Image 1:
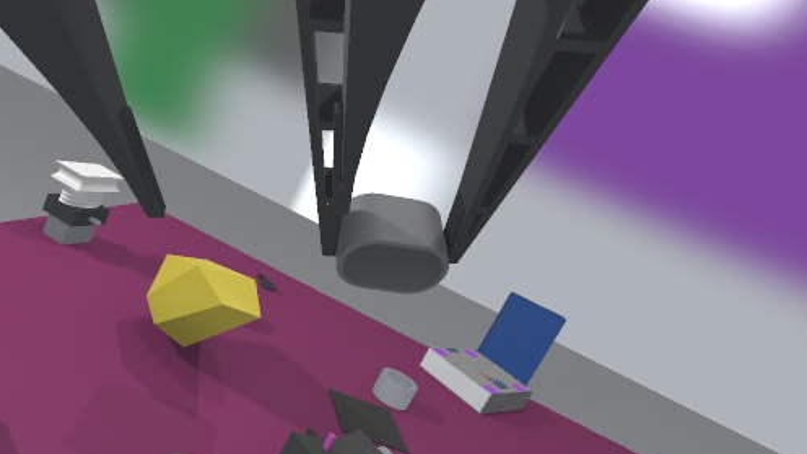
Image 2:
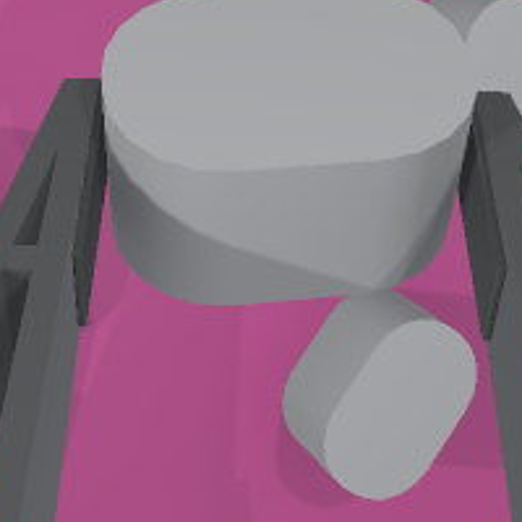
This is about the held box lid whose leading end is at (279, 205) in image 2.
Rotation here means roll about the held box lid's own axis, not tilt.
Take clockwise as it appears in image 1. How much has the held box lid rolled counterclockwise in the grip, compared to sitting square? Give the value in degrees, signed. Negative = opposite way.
-8

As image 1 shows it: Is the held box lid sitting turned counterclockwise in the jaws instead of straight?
no

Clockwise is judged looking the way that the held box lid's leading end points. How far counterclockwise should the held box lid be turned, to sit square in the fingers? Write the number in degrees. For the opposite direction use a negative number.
-8

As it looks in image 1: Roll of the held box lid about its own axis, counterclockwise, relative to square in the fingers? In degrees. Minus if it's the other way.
-8
